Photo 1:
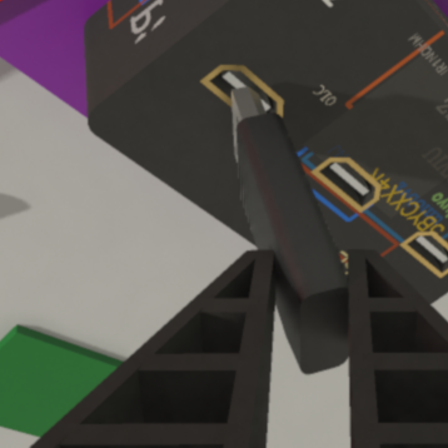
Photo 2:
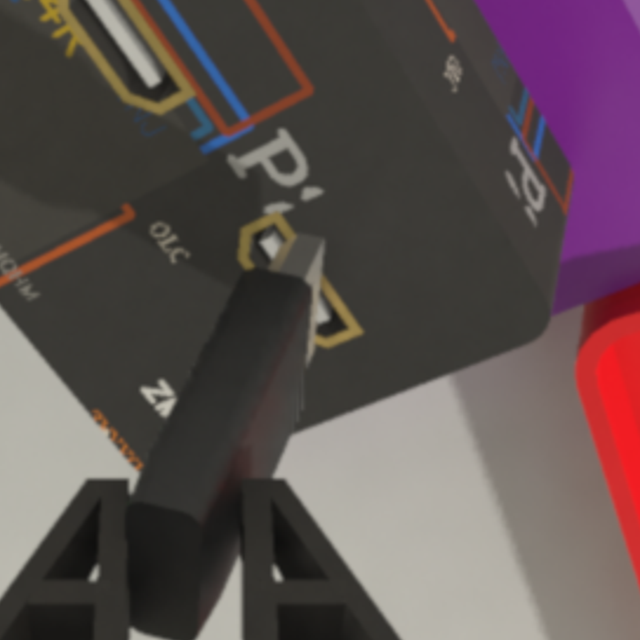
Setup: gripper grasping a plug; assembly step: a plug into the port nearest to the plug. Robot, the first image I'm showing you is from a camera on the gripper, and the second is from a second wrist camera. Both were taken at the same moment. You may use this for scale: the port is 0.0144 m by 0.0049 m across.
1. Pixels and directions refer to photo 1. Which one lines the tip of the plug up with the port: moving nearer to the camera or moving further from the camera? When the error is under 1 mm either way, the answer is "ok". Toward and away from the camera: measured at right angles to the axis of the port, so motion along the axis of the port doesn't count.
nearer
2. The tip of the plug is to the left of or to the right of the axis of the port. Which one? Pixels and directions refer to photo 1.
left
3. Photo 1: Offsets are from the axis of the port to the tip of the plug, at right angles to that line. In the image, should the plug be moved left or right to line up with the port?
Right
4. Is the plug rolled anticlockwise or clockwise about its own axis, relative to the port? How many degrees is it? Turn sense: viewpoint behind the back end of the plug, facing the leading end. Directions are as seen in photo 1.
clockwise, 37 deg
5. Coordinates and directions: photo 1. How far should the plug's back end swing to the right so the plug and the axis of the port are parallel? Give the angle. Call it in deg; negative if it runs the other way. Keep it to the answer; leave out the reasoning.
-3
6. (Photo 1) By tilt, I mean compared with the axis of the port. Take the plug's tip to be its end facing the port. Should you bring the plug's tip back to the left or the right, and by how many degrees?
The right, 3°
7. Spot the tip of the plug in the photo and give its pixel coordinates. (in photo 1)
(246, 119)
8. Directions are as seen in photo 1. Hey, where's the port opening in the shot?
(247, 95)
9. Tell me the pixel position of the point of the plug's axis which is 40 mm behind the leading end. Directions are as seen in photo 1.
(319, 315)
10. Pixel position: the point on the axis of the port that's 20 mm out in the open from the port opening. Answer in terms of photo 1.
(271, 178)
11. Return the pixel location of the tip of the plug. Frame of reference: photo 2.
(297, 290)
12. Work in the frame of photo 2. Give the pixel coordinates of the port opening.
(293, 285)
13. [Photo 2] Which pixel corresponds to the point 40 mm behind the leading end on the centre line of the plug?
(172, 555)
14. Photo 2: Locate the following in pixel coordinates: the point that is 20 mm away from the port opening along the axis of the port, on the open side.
(250, 403)
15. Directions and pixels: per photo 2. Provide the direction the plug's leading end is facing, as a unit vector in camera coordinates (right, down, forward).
[0.31, -0.66, 0.68]
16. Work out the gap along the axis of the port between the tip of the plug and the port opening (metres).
0.004 m
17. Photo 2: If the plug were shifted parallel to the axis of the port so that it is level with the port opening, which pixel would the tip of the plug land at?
(305, 270)
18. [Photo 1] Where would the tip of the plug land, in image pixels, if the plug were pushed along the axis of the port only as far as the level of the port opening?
(242, 105)
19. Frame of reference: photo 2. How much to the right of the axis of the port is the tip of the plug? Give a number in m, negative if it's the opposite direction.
+0.001
